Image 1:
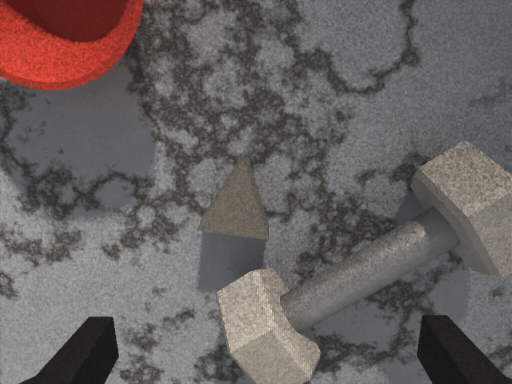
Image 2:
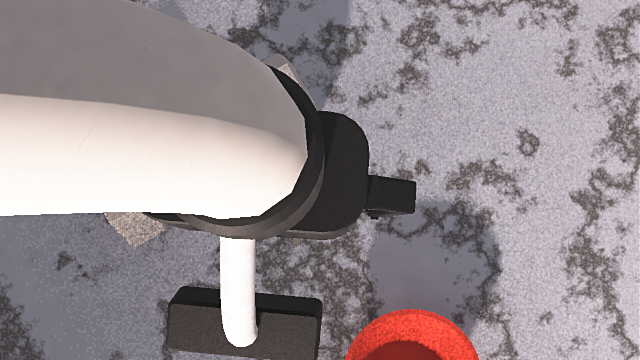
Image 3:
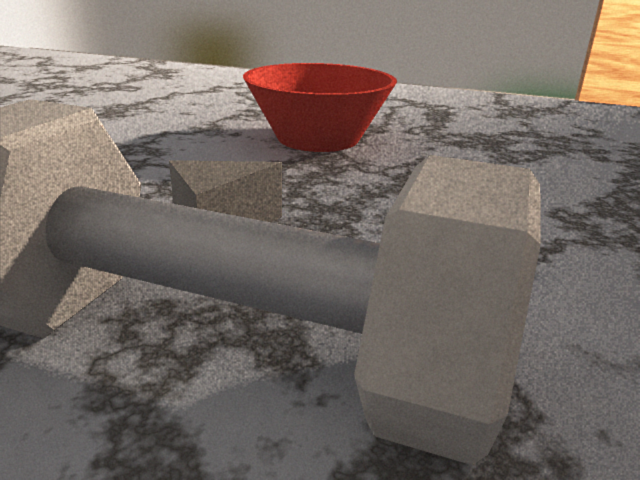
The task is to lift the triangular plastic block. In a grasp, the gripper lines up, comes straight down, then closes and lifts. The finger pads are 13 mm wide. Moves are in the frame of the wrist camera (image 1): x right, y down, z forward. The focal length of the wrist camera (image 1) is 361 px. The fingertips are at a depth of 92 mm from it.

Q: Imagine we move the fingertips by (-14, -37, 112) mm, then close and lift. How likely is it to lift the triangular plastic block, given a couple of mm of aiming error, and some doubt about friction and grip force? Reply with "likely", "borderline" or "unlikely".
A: likely

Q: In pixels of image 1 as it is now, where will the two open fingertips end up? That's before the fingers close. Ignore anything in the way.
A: (168, 192) and (304, 190)

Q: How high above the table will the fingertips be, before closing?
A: 21 mm

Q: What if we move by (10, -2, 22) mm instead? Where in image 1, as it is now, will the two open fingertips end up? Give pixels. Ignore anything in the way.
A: (175, 303) and (420, 302)

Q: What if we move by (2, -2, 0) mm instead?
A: (125, 330) and (428, 330)

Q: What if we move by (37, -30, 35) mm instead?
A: (259, 212) and (480, 210)

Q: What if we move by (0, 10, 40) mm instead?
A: (158, 320) and (369, 319)

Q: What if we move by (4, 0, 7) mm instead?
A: (139, 326) and (420, 325)
